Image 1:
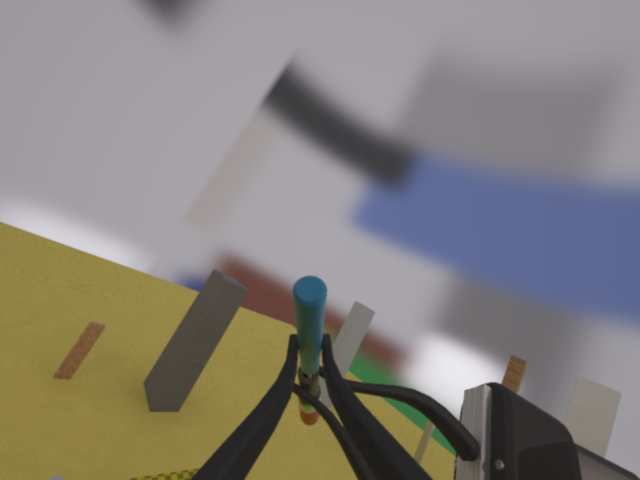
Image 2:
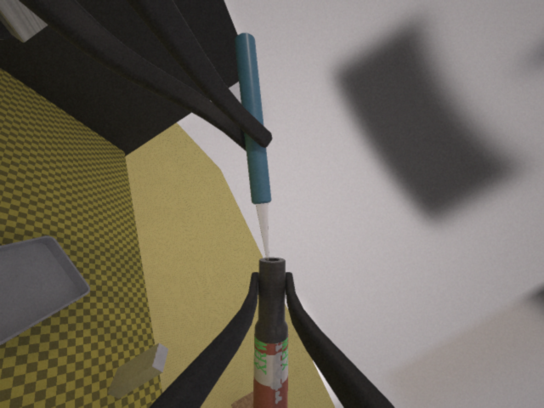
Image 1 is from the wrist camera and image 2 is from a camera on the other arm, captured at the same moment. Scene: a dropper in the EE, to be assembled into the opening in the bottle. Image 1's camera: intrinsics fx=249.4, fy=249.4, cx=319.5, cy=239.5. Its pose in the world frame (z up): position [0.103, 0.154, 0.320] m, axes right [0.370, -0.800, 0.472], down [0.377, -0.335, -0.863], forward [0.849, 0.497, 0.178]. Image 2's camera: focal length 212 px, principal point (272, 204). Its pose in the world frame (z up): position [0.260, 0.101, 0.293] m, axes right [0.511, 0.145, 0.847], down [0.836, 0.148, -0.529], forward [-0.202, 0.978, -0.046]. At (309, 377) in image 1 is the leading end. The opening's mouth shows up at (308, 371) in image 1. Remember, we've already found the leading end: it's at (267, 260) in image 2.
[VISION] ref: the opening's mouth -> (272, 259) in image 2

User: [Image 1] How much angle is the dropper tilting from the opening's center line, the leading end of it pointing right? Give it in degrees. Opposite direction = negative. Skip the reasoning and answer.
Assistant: 0
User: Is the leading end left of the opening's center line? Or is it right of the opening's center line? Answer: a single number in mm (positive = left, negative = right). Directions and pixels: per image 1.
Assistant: -0.9
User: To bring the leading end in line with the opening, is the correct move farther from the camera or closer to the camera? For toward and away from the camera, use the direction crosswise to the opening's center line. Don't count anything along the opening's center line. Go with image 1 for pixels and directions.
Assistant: Farther
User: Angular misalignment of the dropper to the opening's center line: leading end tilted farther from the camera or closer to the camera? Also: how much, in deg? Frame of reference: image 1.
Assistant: 8 deg farther
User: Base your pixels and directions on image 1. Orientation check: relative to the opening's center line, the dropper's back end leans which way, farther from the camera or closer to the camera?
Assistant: Closer
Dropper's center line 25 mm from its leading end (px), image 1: (309, 366)
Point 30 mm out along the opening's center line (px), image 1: (307, 349)
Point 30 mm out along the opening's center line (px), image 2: (273, 200)
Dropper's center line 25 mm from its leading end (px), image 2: (262, 209)
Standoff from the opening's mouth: 0.2 mm
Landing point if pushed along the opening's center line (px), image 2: (267, 260)
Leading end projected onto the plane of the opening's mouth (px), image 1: (309, 377)
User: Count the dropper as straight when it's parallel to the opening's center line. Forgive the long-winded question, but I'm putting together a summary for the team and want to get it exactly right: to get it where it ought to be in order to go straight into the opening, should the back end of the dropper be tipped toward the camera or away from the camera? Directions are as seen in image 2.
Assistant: Away
